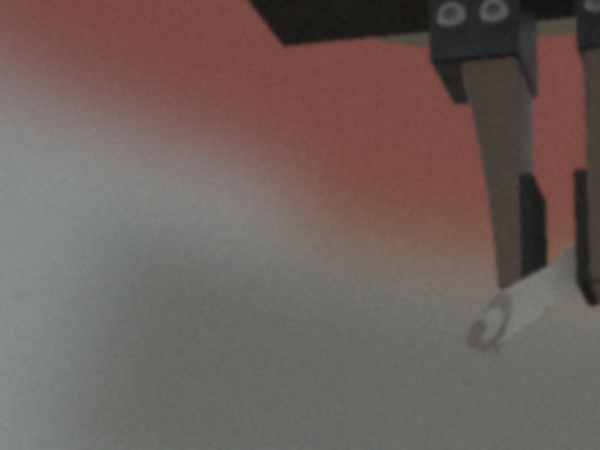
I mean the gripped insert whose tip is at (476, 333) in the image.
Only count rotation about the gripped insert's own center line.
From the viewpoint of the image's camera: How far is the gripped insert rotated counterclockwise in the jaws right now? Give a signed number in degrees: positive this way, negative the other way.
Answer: -31
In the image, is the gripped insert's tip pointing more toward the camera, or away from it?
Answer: Toward
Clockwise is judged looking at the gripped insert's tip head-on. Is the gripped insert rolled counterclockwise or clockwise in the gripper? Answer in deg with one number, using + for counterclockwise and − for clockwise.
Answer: -31
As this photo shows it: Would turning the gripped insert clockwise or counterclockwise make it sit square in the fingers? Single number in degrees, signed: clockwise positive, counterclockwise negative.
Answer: -31
